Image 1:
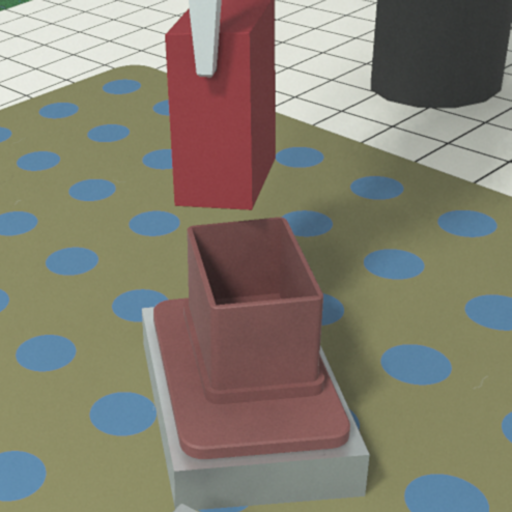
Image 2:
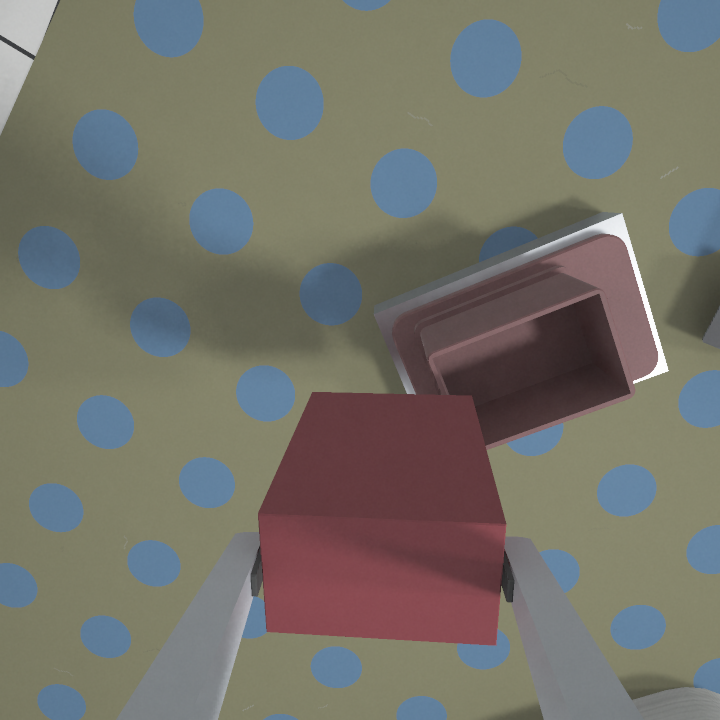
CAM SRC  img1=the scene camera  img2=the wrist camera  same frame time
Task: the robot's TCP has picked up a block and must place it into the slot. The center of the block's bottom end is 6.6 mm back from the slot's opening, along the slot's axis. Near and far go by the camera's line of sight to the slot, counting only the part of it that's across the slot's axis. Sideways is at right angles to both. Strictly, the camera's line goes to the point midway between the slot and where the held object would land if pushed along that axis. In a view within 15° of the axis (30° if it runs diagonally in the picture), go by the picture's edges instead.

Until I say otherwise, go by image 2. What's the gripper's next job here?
Swing the block's tail end 3.3° right, pivoting on its leading end. Twist it 22.6° counterclockwise, as seen from its tail end. Move the block 44.6 mm right. Then guide it straight in.
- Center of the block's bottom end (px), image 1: (226, 181)
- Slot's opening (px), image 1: (250, 259)
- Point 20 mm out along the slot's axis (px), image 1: (251, 207)
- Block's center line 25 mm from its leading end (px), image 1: (224, 118)
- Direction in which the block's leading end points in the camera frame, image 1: [0.13, 0.87, 0.48]
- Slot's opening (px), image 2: (531, 375)
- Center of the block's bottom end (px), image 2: (390, 437)
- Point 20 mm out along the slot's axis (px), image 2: (550, 399)
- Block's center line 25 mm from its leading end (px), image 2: (387, 480)
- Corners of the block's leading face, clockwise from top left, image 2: (312, 391), (471, 395), (466, 481), (315, 475)
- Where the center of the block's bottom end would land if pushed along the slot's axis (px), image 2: (390, 428)
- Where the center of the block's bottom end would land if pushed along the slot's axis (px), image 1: (226, 197)
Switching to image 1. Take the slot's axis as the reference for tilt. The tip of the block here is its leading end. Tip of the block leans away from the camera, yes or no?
No
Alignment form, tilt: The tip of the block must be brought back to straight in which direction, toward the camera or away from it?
The tip must be brought back 3.0° away from the camera.
